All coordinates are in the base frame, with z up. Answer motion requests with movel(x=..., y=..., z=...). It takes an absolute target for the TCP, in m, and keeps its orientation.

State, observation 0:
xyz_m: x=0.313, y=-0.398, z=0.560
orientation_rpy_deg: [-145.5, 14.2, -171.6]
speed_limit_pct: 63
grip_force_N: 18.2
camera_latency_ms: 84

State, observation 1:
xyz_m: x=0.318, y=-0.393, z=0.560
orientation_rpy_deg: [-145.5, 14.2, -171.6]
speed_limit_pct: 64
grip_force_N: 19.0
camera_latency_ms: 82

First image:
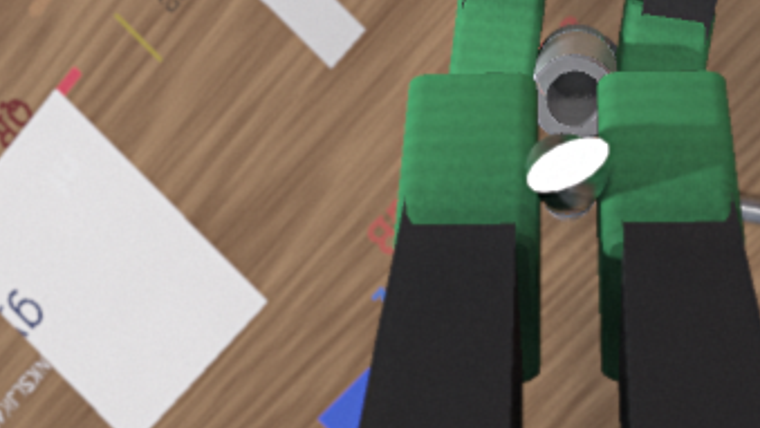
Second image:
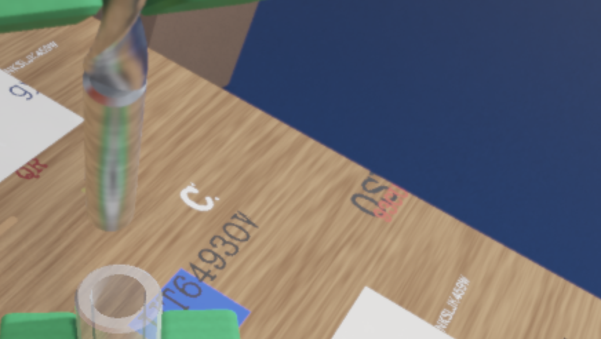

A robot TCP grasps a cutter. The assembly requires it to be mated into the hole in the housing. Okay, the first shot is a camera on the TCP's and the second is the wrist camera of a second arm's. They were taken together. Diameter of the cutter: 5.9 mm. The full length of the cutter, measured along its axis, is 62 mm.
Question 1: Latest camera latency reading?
82 ms
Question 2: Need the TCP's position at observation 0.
x=0.313, y=-0.398, z=0.560
